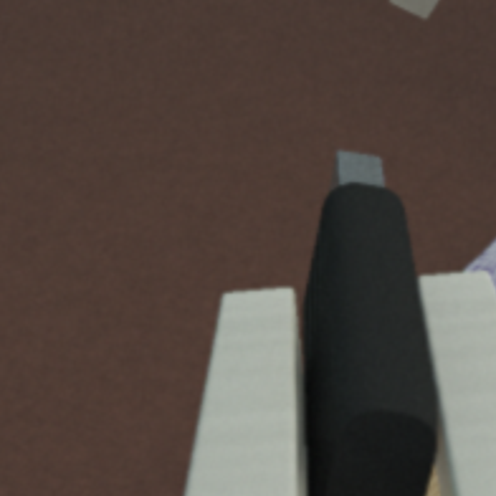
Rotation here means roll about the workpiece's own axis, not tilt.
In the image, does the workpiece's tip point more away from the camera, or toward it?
Away

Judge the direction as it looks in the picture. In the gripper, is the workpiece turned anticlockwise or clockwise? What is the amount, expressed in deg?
15° clockwise
